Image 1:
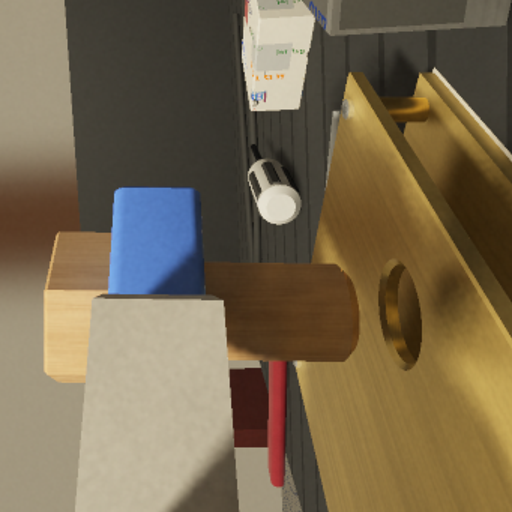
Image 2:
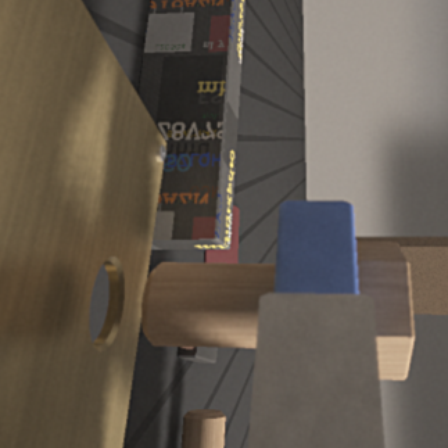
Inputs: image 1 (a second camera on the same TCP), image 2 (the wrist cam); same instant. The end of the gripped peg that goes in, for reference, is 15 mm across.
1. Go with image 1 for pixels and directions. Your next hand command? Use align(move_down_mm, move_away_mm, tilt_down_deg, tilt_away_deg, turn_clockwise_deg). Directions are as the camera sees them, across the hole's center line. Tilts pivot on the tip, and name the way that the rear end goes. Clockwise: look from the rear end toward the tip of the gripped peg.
align(0.1, 0.0, 0, 0, 0)
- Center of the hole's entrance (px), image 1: [398, 313]
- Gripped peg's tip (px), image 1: [347, 311]
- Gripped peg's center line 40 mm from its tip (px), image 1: [98, 308]
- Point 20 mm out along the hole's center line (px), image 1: [272, 311]
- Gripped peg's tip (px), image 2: [151, 303]
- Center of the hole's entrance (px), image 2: [108, 302]
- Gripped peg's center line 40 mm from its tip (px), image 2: [365, 306]
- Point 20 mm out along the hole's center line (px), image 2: [214, 304]
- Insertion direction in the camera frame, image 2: [-1.00, -0.01, 0.02]
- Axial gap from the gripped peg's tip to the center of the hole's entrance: 8.1 mm
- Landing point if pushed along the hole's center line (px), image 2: [108, 302]
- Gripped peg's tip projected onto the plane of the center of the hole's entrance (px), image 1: [398, 312]
